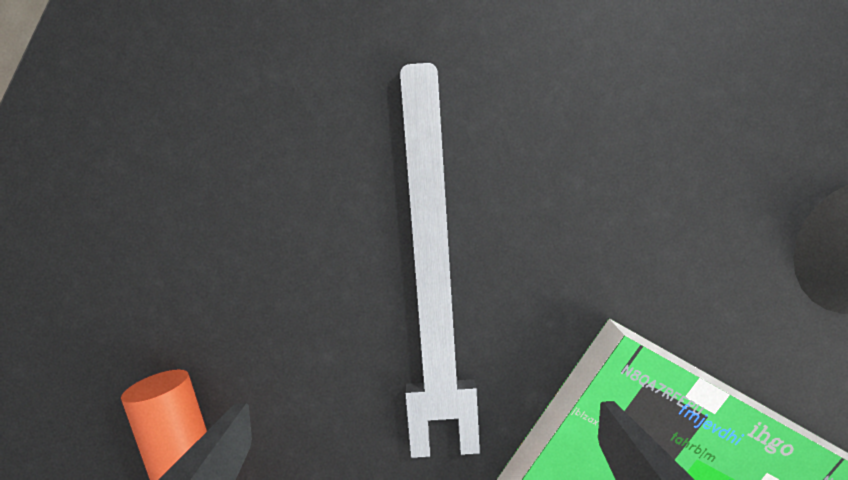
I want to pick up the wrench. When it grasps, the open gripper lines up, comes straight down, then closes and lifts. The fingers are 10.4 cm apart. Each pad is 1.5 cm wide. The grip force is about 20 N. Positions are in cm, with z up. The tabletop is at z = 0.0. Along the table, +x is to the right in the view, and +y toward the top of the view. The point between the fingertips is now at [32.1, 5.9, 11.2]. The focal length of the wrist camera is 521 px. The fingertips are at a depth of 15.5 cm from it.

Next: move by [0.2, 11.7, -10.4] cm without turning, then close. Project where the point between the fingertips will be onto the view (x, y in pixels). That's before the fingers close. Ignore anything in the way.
[427, 49]

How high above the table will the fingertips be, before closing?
0.8 cm

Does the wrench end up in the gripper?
No

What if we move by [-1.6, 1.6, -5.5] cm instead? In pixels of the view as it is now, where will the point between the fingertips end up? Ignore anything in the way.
[384, 305]
